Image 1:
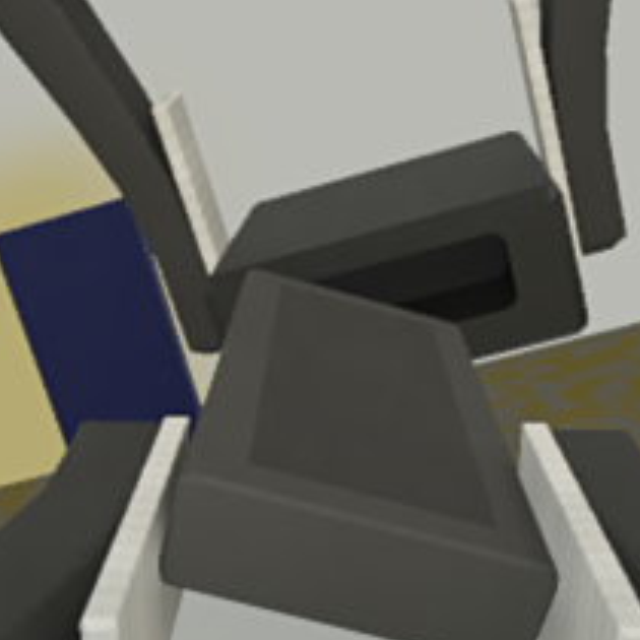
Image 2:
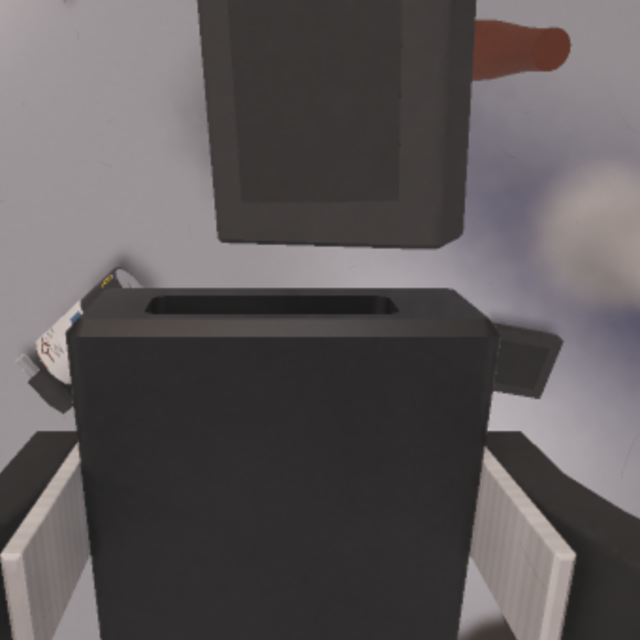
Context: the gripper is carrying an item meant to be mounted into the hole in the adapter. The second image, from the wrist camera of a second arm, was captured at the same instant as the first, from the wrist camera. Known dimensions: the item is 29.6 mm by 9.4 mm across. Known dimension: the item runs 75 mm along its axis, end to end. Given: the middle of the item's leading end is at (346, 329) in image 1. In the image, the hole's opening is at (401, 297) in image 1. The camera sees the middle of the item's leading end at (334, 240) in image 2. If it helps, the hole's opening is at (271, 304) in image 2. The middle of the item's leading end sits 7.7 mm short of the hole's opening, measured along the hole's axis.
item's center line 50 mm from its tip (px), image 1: (352, 459)
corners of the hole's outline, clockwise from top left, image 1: (282, 288), (503, 228), (520, 306), (305, 361)
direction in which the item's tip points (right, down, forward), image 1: [0.00, -0.38, 0.93]
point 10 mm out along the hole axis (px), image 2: (272, 221)
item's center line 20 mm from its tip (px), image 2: (331, 52)
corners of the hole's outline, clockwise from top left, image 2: (153, 295), (388, 295), (402, 314), (141, 314)
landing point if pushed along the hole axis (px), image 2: (331, 303)
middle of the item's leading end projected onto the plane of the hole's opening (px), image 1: (349, 313)
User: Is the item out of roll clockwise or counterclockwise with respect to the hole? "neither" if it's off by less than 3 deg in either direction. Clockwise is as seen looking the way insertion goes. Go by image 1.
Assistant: clockwise
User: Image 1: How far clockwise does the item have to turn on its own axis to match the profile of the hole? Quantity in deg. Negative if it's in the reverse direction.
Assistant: -32
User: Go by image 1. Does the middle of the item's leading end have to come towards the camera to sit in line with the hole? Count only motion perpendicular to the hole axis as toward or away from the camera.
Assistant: yes
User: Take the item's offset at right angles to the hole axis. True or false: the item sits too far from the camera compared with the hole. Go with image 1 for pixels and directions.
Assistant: True
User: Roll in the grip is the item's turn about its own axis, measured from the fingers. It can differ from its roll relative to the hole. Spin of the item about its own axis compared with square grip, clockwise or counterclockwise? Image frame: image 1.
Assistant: clockwise
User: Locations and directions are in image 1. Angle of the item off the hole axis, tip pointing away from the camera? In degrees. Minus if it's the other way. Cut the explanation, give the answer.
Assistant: 2
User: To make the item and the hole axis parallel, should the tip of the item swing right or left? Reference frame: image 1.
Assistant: right
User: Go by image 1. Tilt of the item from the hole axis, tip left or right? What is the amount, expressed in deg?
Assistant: left, 3 deg
